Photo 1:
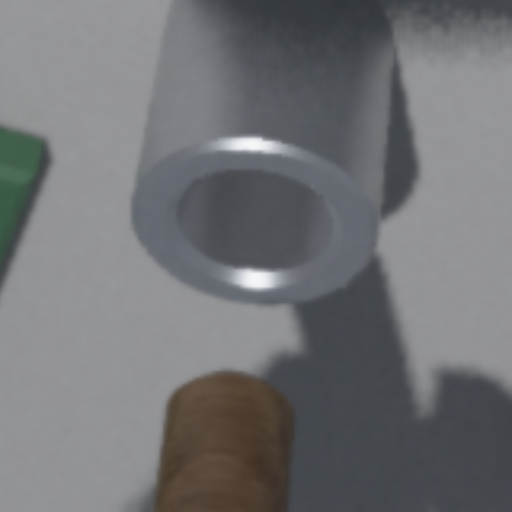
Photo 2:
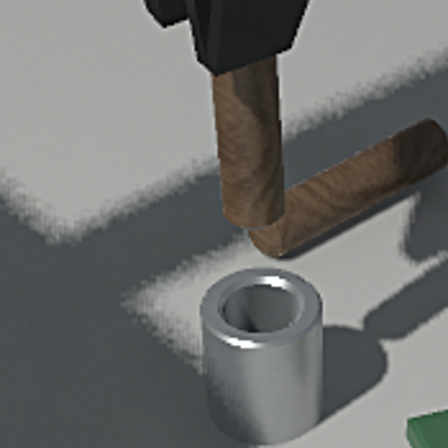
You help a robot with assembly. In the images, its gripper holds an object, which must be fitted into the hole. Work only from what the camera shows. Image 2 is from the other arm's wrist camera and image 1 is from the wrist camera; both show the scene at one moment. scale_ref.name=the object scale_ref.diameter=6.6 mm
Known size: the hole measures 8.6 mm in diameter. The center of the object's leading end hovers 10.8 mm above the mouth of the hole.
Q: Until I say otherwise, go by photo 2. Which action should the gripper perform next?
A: It's lined up and straight, so guide it straight in.

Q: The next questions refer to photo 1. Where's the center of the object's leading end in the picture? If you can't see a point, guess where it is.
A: x=232, y=397

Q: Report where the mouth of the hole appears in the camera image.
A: x=253, y=229

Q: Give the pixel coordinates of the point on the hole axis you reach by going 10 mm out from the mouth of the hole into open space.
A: x=232, y=385

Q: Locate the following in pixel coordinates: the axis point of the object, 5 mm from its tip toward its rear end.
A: x=223, y=484

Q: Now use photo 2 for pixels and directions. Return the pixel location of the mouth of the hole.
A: x=261, y=304

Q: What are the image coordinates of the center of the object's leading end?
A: x=255, y=217

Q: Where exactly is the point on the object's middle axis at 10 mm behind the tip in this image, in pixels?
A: x=248, y=126

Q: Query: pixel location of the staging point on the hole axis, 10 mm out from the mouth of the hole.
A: x=257, y=224

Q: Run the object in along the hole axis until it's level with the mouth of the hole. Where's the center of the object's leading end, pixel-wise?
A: x=259, y=304

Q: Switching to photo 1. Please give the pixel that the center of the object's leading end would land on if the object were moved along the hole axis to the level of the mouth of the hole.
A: x=255, y=227
